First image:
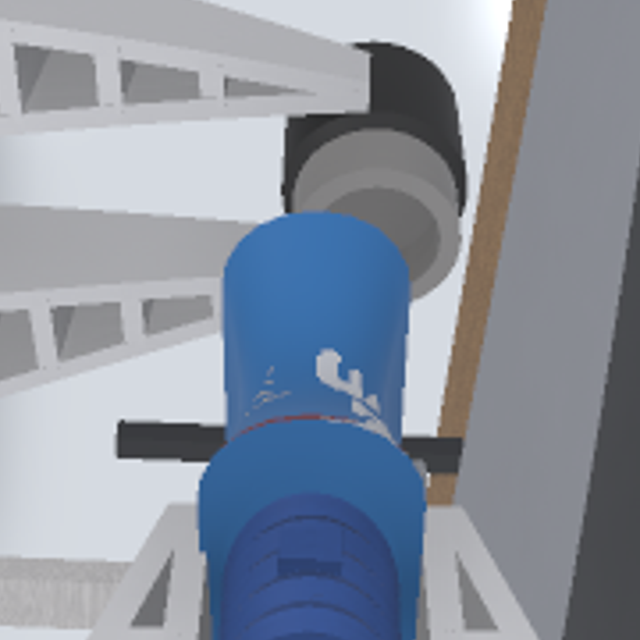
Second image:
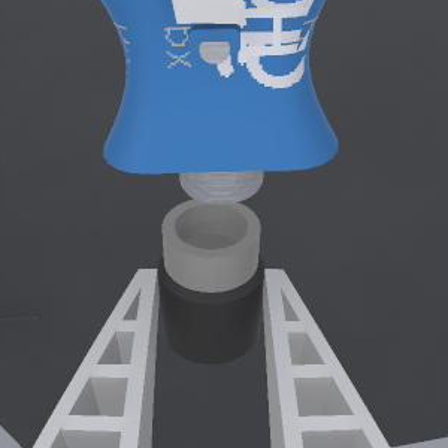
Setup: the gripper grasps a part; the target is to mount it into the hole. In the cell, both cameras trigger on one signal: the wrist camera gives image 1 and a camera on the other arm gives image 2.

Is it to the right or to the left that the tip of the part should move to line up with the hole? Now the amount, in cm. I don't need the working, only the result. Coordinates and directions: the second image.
left, 0.18 cm

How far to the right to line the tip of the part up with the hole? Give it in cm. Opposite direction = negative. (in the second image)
-0.18

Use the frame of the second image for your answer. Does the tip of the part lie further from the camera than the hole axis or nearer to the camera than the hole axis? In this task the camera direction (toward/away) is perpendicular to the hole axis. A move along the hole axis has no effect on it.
nearer

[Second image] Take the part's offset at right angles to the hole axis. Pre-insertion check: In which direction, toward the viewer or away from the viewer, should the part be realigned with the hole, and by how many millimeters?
Away from the viewer, 6.8 mm

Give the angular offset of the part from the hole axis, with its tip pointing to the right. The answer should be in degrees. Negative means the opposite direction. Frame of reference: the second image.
3

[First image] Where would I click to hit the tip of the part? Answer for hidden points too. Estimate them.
[315, 332]

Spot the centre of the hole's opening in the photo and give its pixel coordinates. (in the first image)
[376, 241]

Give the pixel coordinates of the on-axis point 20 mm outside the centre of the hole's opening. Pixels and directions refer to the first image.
[380, 348]

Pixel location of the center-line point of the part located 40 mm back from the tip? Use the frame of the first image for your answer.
[310, 599]

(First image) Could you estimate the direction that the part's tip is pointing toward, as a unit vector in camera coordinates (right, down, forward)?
[-0.04, -0.70, 0.71]

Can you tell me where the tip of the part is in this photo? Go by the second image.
[221, 181]

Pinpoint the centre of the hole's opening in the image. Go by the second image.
[211, 225]

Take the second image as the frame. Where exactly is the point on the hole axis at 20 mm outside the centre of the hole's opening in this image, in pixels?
[212, 136]

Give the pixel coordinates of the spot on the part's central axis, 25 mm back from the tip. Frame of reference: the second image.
[216, 45]

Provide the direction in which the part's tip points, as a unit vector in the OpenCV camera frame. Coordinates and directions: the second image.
[0.01, 0.73, 0.69]

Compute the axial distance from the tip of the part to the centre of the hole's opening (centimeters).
1.50 cm

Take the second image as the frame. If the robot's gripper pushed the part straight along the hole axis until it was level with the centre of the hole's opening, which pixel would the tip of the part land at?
[220, 247]

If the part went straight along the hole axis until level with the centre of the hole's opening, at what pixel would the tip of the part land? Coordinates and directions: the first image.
[317, 253]

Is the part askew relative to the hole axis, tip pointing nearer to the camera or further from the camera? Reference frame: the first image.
further

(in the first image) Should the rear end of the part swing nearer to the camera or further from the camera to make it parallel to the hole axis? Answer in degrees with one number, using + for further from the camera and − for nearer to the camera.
3
